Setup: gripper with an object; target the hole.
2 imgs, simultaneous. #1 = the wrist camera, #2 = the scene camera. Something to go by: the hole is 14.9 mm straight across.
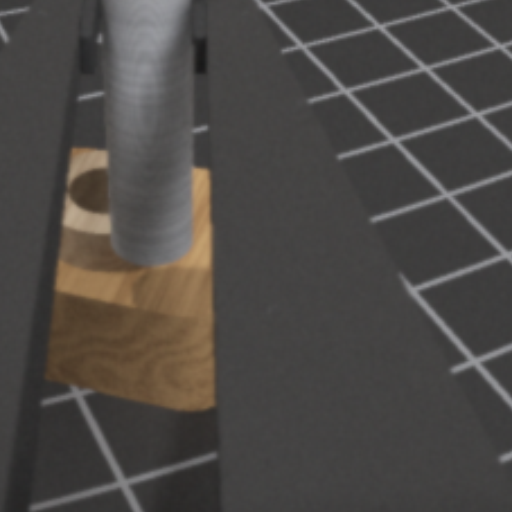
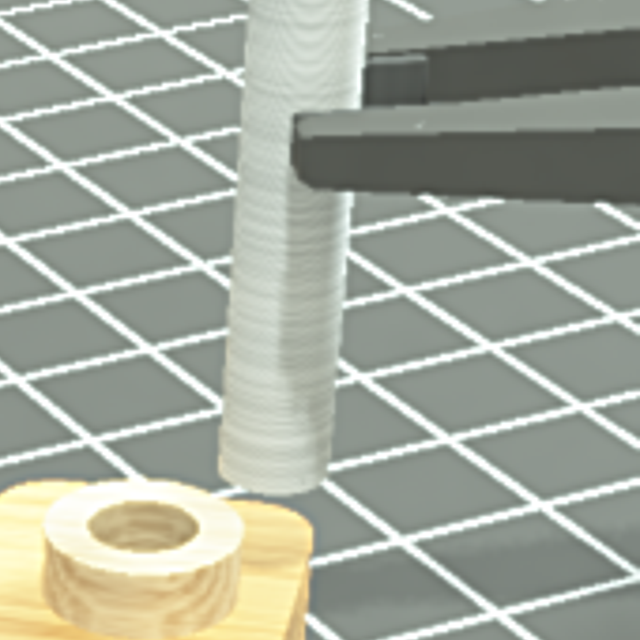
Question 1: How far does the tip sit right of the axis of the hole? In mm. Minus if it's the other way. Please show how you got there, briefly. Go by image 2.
Tip at (273, 469), hole at (143, 526)
Gap along the axis ≈ 3.1 mm
Pushed straight in, it lands at (272, 490)
Its miss has a component of 126.5 px right
Scale that way ≈ 7.63 px/mm
Offset = 126.5 / 7.63 = 16.6 mm
Answer: +16.6
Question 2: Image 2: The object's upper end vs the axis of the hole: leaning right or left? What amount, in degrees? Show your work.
Tip at (273, 469)
50 mm back along its center line: (299, 119)
If it were straight, that would be at (299, 119)
The difference has a component of 0.0 px left
At about 8.06 px/mm, that's 0.0 / 8.06 = 0.0 mm
Its upper end leans asin(0.0 / 50) = 0° that way
Answer: 0°
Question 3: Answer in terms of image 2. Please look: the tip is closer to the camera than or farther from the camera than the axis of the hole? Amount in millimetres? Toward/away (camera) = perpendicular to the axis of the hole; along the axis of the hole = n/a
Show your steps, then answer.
Image 2: tip at (273, 469), hole at (143, 526)
Image 1: tip at (152, 239), hole at (106, 190)
Let g be the gap along the axis, d the offset away from image 2's camera, and s the offset to the right in image 2
s ≈ 16.6 mm
In image 2 it looks 8.3 mm out along the axis: 0.88 g + 0.47 d - 0.01 s = 8.3
In image 1 it looks 7.6 mm across the axis (right is positive): 0.97 d - 0.25 s = 7.6
Solving: g = 3.2 mm, d = 12.1 mm
Answer: 12.1 mm farther
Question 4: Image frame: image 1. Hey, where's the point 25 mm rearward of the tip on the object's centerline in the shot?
(149, 128)
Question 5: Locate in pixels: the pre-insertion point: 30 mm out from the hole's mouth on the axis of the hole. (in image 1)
(101, 61)
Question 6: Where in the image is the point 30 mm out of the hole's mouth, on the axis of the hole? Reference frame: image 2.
(154, 321)
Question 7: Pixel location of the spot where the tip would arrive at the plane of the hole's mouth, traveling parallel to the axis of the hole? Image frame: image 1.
(152, 252)
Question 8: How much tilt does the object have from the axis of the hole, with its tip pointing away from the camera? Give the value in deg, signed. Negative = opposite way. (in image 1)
0
